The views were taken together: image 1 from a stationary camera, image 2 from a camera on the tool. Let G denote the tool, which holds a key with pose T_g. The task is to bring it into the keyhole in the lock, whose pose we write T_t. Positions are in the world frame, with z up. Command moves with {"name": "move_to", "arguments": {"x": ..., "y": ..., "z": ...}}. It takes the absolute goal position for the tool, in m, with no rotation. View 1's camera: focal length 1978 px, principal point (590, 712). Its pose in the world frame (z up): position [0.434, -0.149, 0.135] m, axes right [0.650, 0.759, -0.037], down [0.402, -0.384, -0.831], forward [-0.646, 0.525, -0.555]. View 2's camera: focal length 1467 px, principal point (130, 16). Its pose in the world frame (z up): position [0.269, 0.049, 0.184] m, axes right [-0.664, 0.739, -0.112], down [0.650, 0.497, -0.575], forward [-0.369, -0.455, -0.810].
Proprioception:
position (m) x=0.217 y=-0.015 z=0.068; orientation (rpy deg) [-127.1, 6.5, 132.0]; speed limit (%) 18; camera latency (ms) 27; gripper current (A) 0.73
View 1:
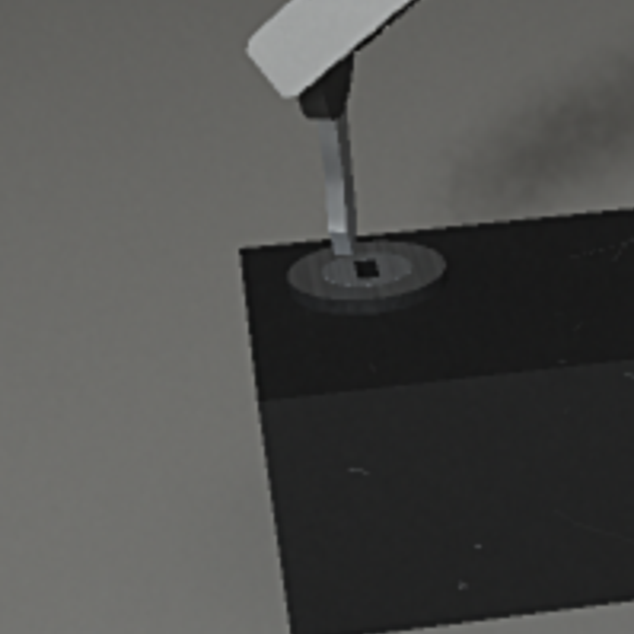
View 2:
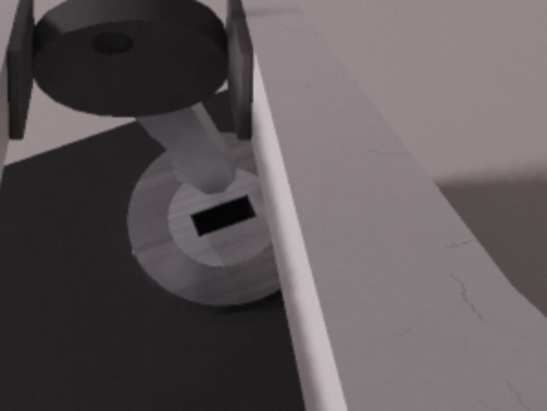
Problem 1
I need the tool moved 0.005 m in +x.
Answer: {"name": "move_to", "arguments": {"x": 0.222, "y": -0.015, "z": 0.068}}
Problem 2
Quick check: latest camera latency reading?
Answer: 27 ms
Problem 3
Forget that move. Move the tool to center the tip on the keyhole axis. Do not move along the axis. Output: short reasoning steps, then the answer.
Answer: Now at x=0.217 y=-0.015 z=0.068
Move by x=0.001 y=0.002 z=0.000
x: 0.217 + 0.001 = 0.218
y: -0.015 + 0.002 = -0.013
z: 0.068 + 0.000 = 0.068
So: {"name": "move_to", "arguments": {"x": 0.218, "y": -0.013, "z": 0.068}}
